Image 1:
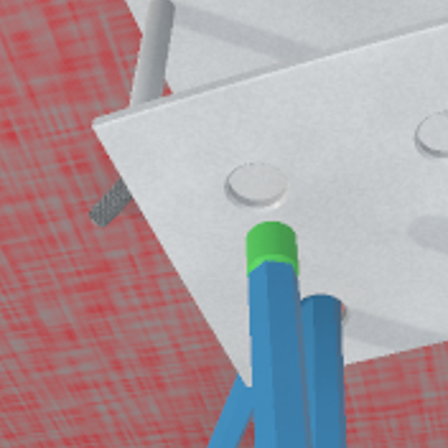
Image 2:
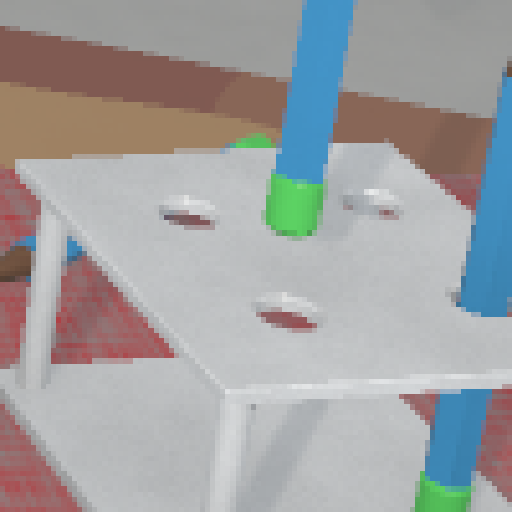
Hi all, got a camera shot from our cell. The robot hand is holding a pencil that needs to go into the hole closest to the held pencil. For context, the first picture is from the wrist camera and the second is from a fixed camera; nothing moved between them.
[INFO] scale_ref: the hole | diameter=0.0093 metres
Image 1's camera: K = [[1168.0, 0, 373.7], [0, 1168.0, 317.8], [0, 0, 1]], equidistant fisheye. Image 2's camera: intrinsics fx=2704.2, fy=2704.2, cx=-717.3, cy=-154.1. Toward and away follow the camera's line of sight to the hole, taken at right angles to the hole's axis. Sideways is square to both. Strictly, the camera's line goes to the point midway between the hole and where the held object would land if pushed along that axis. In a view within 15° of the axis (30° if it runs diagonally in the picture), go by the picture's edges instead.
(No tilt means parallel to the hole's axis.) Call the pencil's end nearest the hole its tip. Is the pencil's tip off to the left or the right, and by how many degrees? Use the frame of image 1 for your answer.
The left, 3°
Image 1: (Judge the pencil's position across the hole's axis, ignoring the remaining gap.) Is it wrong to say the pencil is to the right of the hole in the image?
No
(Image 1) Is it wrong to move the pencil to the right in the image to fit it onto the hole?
Yes
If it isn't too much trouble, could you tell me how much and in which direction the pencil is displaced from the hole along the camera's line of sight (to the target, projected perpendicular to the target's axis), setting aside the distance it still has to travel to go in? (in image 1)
1.4 mm toward the camera
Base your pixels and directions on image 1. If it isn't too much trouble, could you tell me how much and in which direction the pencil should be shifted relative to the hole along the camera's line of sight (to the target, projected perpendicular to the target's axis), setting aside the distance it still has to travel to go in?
1.4 mm away from the camera
